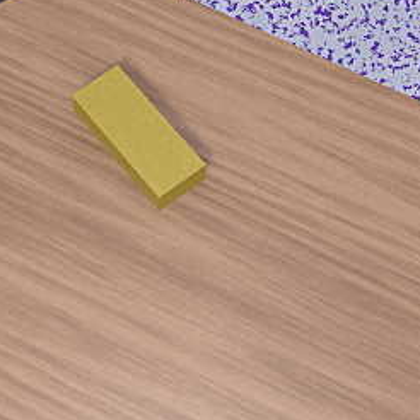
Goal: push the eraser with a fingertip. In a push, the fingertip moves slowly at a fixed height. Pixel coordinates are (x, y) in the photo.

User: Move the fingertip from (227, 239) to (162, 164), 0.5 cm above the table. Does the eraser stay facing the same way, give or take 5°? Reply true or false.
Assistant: true
